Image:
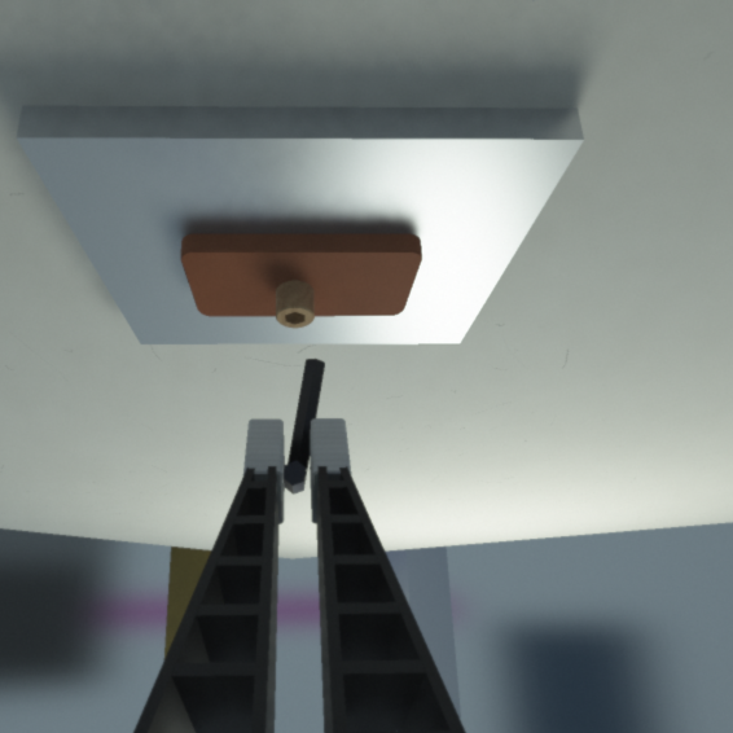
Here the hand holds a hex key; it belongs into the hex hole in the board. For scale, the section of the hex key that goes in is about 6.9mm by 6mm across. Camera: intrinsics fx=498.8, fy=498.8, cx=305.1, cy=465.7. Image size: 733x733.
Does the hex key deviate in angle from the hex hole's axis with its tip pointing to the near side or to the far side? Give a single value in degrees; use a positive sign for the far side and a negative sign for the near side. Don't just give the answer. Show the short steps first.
If it were straight, the hex key would be seen about 63° from end-on
It's seen about 67° from end-on
Its back end leans 67 - 63 = 4° to the far side, so its tip points to the near side
Answer: -4
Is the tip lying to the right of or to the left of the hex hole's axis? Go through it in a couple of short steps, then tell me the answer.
Tip at [315, 362], hex hole at [295, 318]
Gap along the axis ≈ 15.2 mm
Pushed straight in, it lands at [314, 318]
Its miss has a component of 19.6 px right
Scale that way ≈ 3.21 px/mm
Offset = 19.6 / 3.21 = 6.1 mm
Answer: right
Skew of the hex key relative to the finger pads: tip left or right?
right
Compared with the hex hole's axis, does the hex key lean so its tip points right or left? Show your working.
Tip at [315, 362]
30 mm back along its center line: [299, 457]
If it were straight, that would be at [317, 456]
The difference has a component of 18.0 px left
At about 3.45 px/mm, that's 18.0 / 3.45 = 5.2 mm
Its back end leans asin(5.2 / 30) = 10° that way, so its tip points right
Answer: right
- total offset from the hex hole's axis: 6.1 mm
